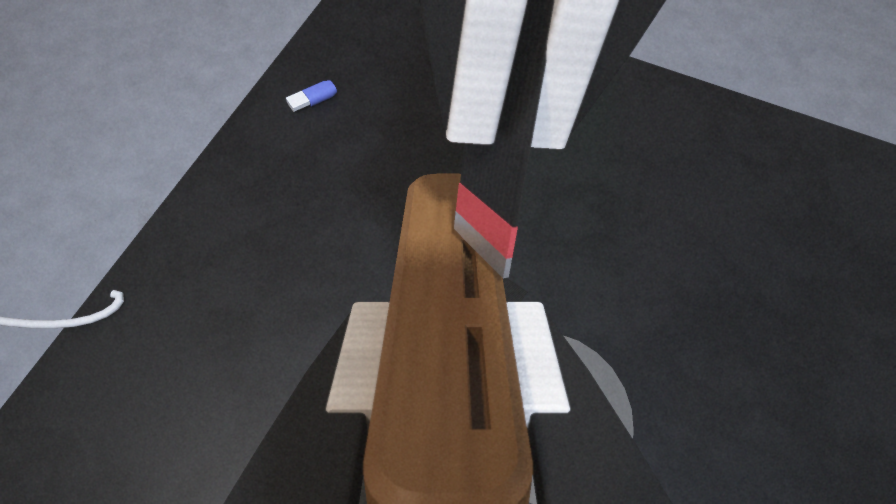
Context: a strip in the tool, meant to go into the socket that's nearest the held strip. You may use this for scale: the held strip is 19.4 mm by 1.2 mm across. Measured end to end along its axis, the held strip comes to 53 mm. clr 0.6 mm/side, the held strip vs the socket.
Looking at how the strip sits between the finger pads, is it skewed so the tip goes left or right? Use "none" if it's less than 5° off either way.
none

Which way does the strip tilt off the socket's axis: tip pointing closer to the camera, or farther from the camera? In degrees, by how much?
1° closer

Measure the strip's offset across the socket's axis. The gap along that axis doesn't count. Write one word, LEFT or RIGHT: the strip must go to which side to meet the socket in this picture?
LEFT

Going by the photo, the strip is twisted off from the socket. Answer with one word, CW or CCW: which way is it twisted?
CCW

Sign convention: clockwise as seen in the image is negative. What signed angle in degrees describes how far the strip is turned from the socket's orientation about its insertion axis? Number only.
26

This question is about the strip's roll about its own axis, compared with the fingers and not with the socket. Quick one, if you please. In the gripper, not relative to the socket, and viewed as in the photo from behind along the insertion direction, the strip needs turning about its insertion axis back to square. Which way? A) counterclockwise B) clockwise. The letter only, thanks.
B
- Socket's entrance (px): (470, 265)
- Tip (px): (479, 251)
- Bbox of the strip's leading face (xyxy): [453, 227, 508, 278]
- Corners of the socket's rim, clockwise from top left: (462, 238), (474, 238), (479, 296), (465, 296)
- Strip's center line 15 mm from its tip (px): (489, 177)
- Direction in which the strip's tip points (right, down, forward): [-0.10, 0.86, 0.49]
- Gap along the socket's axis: 3 mm
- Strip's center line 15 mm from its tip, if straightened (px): (481, 177)
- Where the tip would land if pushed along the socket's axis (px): (478, 262)
